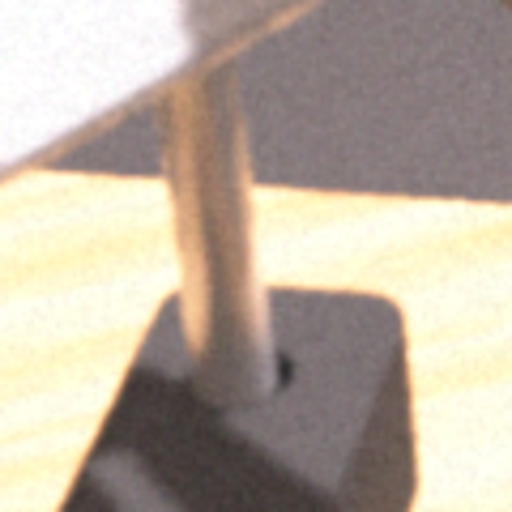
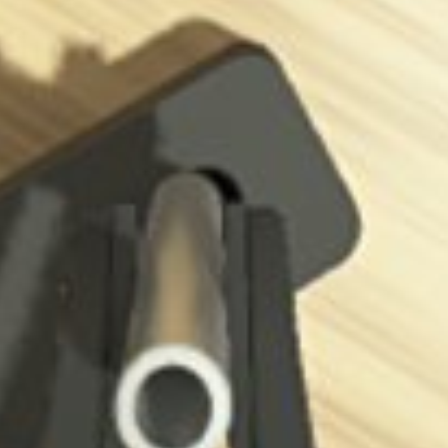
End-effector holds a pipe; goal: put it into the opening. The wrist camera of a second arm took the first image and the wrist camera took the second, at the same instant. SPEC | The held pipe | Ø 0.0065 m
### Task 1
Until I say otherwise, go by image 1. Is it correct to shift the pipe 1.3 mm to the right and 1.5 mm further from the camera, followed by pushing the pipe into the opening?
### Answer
Yes. It's already straight, so go ahead.
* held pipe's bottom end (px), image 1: (236, 382)
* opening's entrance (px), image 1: (251, 371)
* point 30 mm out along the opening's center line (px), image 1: (209, 42)
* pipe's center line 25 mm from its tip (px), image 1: (199, 111)
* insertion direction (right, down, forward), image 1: [0.03, 0.76, 0.65]
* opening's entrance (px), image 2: (207, 205)
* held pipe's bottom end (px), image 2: (186, 209)
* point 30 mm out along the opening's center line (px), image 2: (210, 289)
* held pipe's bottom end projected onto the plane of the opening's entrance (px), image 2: (186, 208)
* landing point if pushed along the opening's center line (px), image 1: (236, 384)
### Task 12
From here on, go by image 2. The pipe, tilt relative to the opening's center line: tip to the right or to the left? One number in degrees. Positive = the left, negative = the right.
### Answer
0
